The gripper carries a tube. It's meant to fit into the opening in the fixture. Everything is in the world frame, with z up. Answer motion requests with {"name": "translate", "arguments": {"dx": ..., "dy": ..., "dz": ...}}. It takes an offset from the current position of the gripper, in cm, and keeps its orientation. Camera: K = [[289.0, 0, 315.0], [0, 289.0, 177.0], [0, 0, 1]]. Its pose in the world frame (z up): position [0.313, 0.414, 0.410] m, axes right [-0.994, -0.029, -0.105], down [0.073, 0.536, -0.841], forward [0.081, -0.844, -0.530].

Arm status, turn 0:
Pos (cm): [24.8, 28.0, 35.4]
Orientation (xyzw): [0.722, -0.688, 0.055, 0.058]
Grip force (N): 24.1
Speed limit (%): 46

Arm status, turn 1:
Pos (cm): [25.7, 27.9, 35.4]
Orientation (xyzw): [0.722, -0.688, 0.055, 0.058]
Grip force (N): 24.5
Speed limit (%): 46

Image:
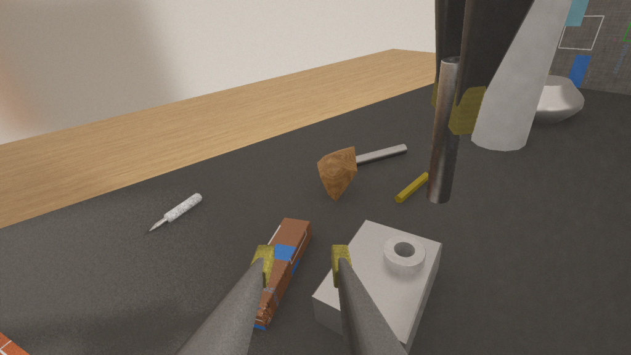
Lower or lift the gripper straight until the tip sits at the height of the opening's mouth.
{"name": "translate", "arguments": {"dx": 0.0, "dy": 0.0, "dz": -4.1}}
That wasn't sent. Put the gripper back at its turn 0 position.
{"name": "translate", "arguments": {"dx": -0.9, "dy": 0.1, "dz": 0.0}}
